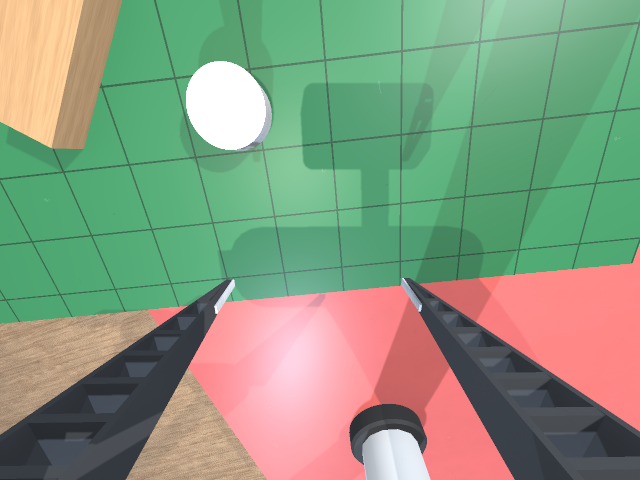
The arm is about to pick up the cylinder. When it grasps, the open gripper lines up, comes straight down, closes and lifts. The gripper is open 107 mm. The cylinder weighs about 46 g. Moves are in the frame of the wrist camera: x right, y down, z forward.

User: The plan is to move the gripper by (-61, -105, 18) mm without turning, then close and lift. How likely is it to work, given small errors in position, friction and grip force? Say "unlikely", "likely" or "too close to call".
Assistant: too close to call

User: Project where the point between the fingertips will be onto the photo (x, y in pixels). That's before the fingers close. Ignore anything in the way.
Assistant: (233, 130)

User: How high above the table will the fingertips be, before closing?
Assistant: 15 mm

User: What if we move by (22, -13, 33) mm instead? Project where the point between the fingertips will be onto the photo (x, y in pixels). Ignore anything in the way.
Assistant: (347, 258)

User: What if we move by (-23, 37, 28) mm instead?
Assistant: (288, 324)

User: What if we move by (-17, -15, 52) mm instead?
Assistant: (298, 254)

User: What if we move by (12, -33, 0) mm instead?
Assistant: (336, 230)
